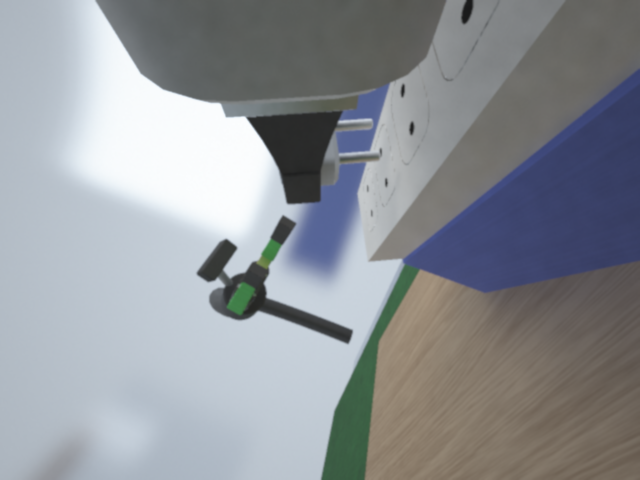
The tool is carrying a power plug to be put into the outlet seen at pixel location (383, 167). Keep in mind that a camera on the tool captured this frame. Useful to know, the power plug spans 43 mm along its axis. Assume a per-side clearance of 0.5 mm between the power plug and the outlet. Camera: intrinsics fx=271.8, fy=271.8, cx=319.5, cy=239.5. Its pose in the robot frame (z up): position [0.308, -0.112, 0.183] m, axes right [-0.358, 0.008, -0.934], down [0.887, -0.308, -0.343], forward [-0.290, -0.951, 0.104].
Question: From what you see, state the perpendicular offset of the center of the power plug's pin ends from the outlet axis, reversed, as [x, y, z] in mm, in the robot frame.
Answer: [-2.7, -28.1, 1.3]

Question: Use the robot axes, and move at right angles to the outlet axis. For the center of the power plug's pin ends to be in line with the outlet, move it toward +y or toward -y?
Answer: -y

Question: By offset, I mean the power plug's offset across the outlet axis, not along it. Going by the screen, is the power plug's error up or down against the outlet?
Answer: The error is up on the screen.

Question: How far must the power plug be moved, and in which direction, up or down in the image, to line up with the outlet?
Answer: 13.3 mm down

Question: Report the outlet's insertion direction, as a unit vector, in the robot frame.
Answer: [-0.44, 0.00, -0.90]

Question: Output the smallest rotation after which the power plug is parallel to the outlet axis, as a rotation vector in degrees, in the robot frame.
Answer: [0, 0, 0]

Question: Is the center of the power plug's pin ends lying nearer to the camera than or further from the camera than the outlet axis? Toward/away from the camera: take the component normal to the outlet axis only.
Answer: nearer

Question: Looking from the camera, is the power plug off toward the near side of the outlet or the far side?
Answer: Near side

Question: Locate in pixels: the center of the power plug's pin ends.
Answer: (375, 139)

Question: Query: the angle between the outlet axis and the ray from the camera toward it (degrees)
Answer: 74

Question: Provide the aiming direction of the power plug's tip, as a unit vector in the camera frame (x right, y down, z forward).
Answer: [1.00, -0.09, 0.03]

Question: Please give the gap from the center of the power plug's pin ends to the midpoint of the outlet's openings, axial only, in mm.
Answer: 10.6

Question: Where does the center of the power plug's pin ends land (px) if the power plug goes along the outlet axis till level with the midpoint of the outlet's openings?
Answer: (398, 137)
